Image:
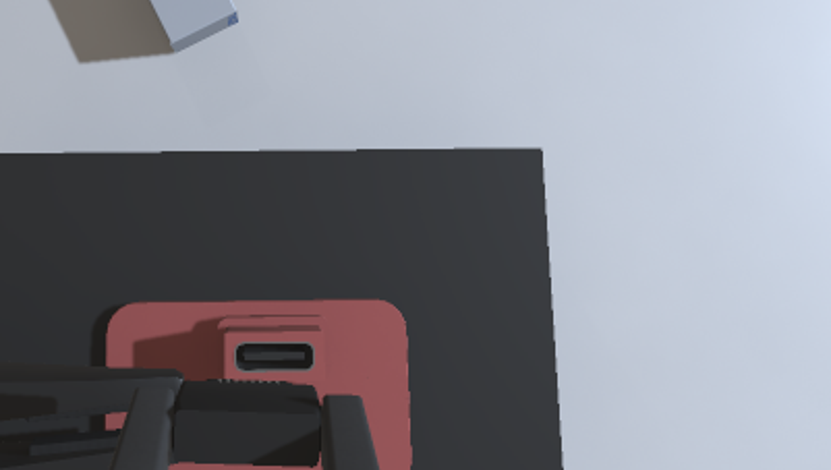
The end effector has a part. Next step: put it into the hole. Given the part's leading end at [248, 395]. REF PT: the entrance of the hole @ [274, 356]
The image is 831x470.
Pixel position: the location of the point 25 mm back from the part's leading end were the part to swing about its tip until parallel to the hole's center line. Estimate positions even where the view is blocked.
[246, 432]

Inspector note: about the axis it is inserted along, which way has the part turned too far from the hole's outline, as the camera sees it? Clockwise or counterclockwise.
clockwise

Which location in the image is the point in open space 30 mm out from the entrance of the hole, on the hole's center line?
[277, 386]

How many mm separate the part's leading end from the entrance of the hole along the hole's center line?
Can't tell exactly when looking along the axis: roughly 34 to 56 mm. A look from the side would settle it.

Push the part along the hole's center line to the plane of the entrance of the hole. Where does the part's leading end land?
[249, 356]

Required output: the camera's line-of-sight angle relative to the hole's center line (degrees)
11°

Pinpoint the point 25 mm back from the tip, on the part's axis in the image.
[246, 432]

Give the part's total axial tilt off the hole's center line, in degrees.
0°
